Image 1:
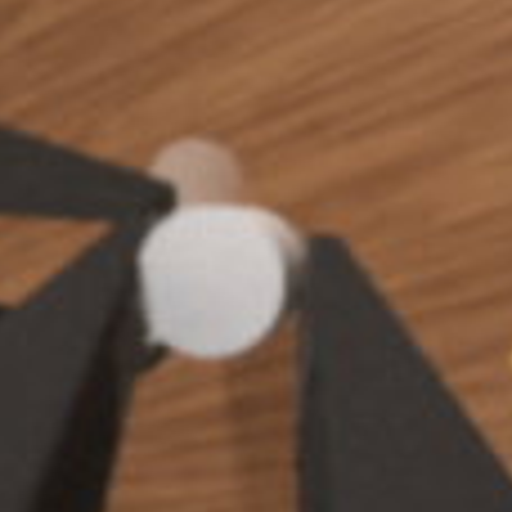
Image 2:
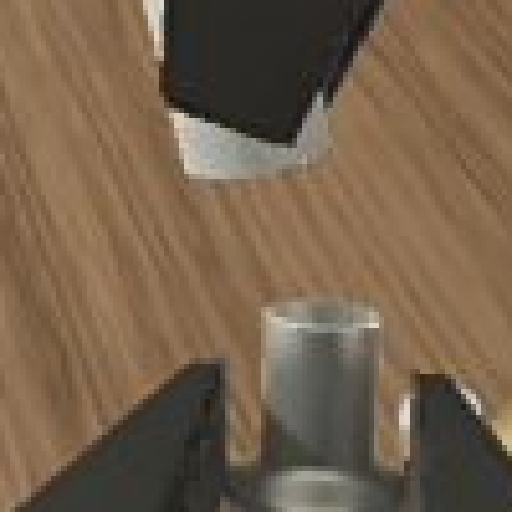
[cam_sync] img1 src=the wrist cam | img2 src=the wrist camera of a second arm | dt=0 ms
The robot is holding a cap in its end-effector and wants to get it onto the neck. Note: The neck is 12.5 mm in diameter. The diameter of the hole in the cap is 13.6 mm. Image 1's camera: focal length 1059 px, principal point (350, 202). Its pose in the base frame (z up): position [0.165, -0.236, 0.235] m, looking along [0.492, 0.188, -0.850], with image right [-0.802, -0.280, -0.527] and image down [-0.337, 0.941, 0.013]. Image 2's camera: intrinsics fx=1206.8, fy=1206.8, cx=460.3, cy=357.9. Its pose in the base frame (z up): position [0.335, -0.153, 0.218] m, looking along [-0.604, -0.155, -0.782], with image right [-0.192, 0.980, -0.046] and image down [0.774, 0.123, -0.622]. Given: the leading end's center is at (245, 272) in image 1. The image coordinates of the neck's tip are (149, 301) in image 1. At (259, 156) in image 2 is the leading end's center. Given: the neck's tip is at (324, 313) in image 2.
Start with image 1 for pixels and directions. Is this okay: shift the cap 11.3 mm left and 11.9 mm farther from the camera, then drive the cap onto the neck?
Not yet. Swing the cap's tail end 13° right and 10° farther from the camera, pivoting on its leading end. Then make that move, and guide it straight on.
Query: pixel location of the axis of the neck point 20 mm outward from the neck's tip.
(129, 350)
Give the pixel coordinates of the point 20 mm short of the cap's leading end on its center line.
(209, 281)
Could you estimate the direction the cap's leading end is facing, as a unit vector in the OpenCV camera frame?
[0.10, 0.02, 0.99]
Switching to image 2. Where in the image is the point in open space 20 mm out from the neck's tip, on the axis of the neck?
(334, 120)
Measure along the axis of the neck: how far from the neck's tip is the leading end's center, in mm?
14.3 mm
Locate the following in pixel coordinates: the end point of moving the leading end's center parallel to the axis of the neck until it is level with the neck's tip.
(254, 280)
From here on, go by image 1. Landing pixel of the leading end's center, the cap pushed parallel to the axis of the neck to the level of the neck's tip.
(249, 244)
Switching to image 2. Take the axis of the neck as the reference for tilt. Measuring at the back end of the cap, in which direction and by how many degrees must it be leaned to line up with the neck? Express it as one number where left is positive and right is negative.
-14°
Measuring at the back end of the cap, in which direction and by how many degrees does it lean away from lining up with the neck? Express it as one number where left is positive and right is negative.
+14°
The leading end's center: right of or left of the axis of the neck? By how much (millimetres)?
left, 7.7 mm
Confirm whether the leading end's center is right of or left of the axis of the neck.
left
